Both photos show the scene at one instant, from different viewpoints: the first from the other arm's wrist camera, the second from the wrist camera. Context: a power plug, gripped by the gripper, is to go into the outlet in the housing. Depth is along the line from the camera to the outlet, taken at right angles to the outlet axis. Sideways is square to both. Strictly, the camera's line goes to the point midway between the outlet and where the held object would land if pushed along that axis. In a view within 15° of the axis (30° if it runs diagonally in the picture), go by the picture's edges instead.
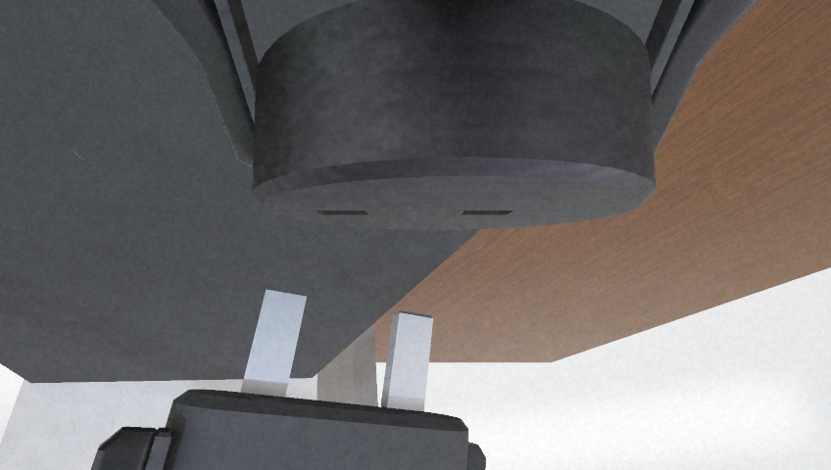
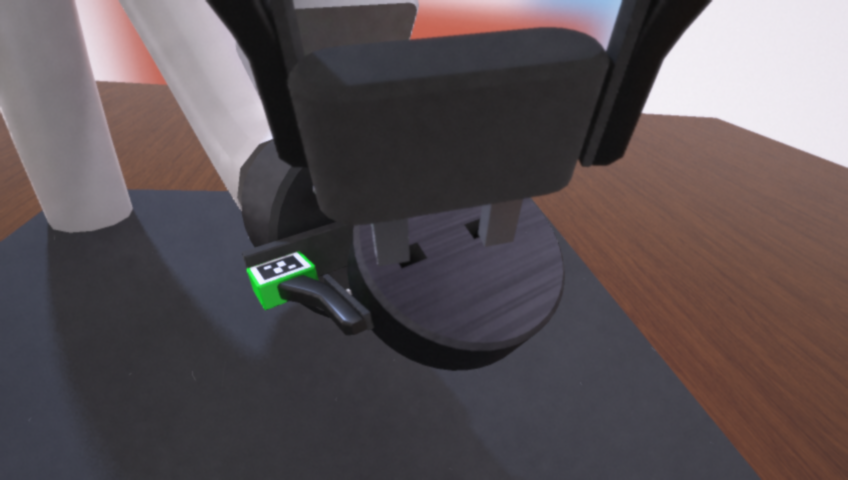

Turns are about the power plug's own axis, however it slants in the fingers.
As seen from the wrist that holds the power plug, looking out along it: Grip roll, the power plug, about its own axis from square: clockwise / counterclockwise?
Counterclockwise

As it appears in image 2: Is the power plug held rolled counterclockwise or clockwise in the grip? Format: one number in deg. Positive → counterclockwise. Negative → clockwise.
+13
